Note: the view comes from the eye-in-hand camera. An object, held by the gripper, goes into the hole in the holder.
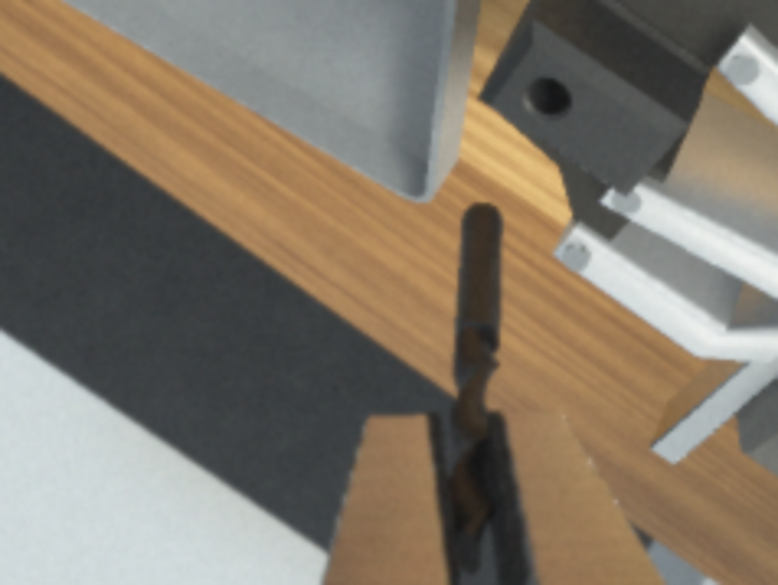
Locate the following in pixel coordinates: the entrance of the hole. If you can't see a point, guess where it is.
[546, 99]
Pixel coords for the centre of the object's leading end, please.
[482, 219]
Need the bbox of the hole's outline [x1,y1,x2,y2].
[526, 80, 567, 117]
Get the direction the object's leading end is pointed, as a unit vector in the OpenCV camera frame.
[0.08, -0.62, 0.78]
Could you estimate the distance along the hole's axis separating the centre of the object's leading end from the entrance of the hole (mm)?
29.0 mm
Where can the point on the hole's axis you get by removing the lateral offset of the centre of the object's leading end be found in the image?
[482, 231]
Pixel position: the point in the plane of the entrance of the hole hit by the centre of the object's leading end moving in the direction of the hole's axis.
[547, 86]
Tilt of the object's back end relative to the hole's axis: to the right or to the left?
Right
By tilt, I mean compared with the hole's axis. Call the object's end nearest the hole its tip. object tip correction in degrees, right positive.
10.6
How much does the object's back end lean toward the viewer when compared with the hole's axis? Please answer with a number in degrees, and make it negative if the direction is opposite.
18.7
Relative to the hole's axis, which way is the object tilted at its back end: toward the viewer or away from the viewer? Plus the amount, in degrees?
Toward, 18.7°
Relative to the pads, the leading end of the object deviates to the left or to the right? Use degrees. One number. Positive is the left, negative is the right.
-8.1
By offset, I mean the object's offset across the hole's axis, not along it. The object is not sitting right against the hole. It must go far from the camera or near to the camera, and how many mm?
Far from the camera, by 2.0 mm.
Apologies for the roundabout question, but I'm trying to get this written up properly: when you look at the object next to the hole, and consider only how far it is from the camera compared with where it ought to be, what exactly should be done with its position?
Move it farther from the camera
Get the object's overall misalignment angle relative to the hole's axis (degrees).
21.4°
